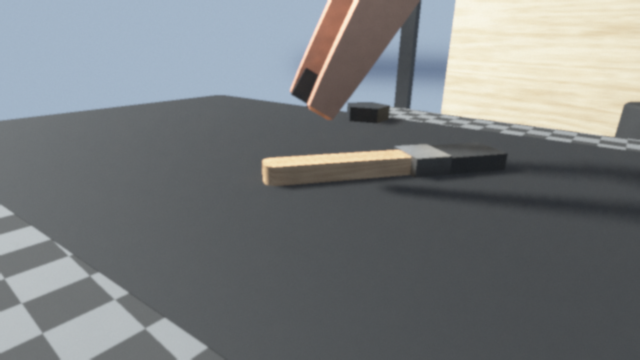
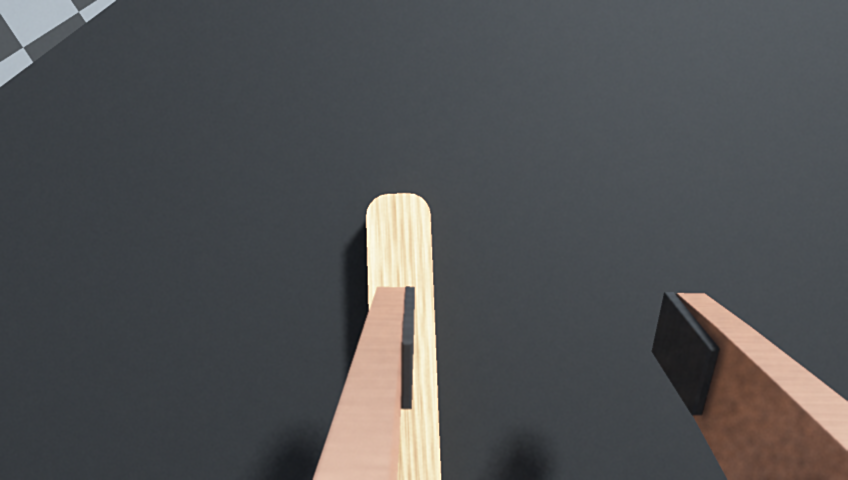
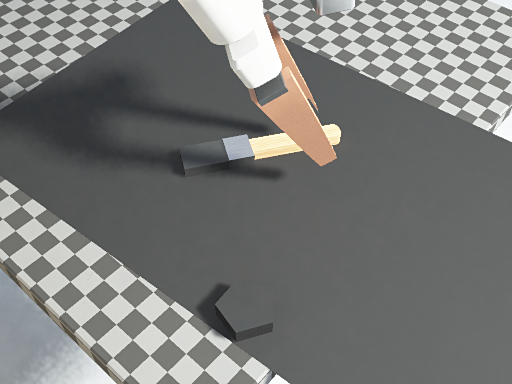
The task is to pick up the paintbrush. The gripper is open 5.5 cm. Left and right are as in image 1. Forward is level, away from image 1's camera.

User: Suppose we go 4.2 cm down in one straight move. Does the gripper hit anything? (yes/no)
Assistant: yes
